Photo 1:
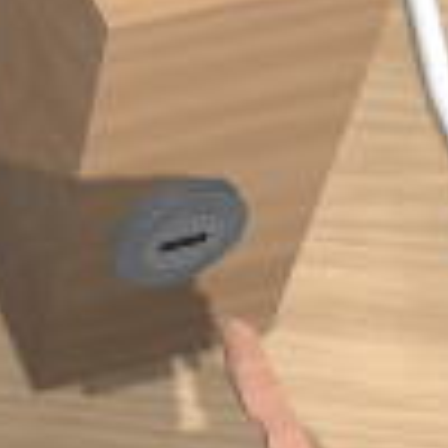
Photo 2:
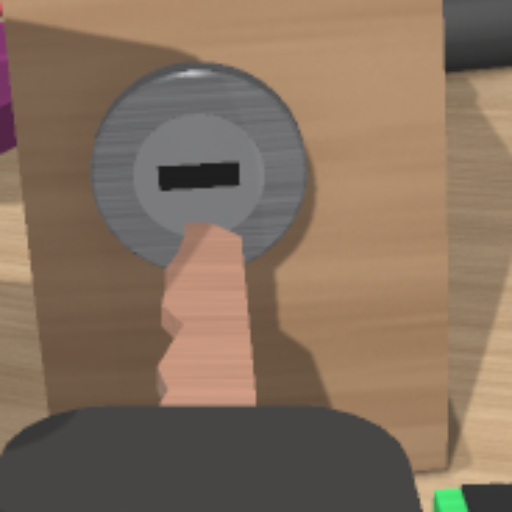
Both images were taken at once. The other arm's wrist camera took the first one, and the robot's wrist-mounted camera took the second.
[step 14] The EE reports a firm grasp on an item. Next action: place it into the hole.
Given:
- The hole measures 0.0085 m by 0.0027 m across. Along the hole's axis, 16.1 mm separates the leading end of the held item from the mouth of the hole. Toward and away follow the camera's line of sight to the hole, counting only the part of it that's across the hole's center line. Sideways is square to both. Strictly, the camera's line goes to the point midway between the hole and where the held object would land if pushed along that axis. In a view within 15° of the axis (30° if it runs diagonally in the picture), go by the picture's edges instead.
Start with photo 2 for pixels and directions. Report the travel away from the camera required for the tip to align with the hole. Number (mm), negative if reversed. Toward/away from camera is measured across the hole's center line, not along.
0.0
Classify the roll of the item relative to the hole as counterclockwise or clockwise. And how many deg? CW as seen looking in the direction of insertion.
clockwise, 4 degrees
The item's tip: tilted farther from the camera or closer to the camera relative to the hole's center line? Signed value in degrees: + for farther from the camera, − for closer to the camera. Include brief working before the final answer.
Tip at (197, 233)
30 mm back along its center line: (201, 399)
If it were straight, that would be at (200, 383)
The difference has a component of 16.1 px farther from the camera
At about 11.66 px/mm, that's 16.1 / 11.66 = 1.4 mm
Its rear end leans asin(1.4 / 30) = 3° that way, so its tip points closer to the camera
Final answer: -3
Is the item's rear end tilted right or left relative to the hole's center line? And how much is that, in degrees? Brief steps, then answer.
Tip at (197, 233)
30 mm back along its center line: (201, 399)
If it were straight, that would be at (200, 383)
The difference has a component of 1.1 px right
At about 13.56 px/mm, that's 1.1 / 13.56 = 0.1 mm
Its rear end leans asin(0.1 / 30) = 0° that way
Final answer: 0 degrees
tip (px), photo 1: (221, 320)
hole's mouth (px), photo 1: (183, 242)
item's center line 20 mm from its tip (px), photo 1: (271, 425)
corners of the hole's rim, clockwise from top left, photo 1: (160, 243), (208, 231), (205, 242), (157, 253)
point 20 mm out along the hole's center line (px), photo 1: (232, 339)
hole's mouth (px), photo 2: (198, 176)
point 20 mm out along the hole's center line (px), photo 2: (200, 249)
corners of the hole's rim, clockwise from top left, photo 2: (157, 166), (238, 161), (240, 185), (159, 190)
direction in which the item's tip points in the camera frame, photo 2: [0.00, -0.25, 0.97]
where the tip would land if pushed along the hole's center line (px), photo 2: (197, 176)
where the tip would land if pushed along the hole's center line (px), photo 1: (182, 243)
